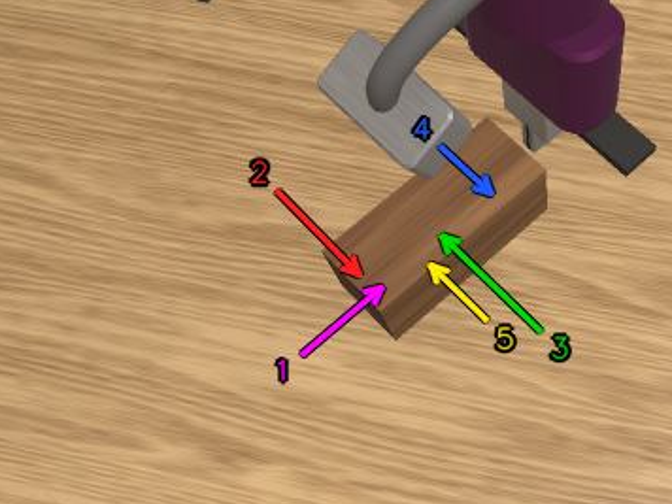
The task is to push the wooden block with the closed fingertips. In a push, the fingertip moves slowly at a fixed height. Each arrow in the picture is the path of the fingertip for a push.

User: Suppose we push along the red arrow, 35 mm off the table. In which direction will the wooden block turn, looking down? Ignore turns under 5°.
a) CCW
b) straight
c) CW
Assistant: a
